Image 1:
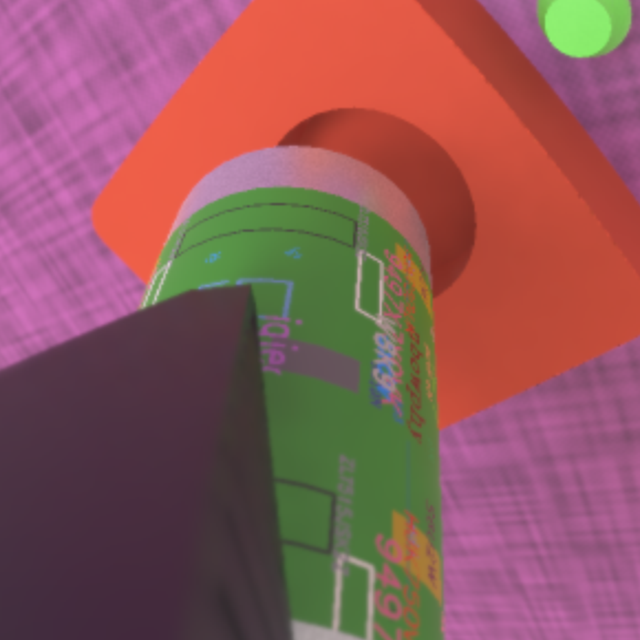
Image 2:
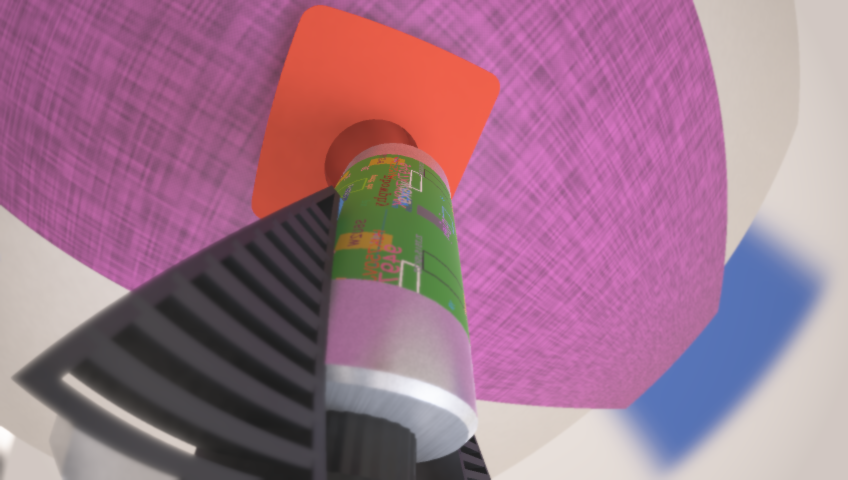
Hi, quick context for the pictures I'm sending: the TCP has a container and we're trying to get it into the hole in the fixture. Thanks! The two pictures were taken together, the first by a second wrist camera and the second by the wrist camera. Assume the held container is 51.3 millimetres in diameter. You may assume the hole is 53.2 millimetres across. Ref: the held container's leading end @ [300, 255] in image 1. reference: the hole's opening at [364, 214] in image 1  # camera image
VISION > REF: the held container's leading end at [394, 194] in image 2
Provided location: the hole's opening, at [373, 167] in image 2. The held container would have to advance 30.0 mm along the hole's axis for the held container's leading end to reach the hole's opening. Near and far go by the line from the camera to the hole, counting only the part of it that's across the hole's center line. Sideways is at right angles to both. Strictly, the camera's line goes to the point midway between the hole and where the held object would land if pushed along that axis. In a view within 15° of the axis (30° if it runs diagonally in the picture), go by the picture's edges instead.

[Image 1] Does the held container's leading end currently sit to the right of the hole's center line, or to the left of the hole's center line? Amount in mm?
left, 5.2 mm
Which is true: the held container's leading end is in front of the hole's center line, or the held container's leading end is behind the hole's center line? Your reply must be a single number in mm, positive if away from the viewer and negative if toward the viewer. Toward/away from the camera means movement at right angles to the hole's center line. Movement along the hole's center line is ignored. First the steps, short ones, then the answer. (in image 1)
Image 1: leading end at [300, 255], hole at [364, 214]
Image 2: leading end at [394, 194], hole at [373, 167]
Let g be the gap along the axis, d the offset away from image 1's camera, and s the offset to the right in image 1
s ≈ -5.2 mm
In image 1 it looks 14.3 mm out along the axis: 0.55 g + 0.83 d + 0.02 s = 14.3
In image 2 it looks 15.7 mm out along the axis: 0.37 g - 0.75 d - 0.55 s = 15.7
Solving: g = 29.8 mm, d = -2.4 mm
Final answer: -2.4
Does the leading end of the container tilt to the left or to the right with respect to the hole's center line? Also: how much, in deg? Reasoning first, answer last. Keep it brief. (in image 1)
Leading end at [300, 255]
30 mm back along its center line: [282, 359]
If it were straight, that would be at [228, 341]
The difference has a component of 53.4 px to the right
At about 5.9 px/mm, that's 53.4 / 5.9 = 9.1 mm
Its back end leans asin(9.1 / 30) = 18° that way, so its leading end points to the left
Final answer: left, 18°
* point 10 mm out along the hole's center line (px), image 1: [349, 233]
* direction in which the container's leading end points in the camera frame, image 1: [0.04, -0.75, 0.66]
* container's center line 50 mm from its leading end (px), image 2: [382, 261]
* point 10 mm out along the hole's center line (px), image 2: [376, 173]
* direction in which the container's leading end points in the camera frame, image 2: [0.01, -0.57, 0.82]
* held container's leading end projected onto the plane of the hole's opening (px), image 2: [381, 172]
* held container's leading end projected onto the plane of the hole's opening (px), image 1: [353, 193]
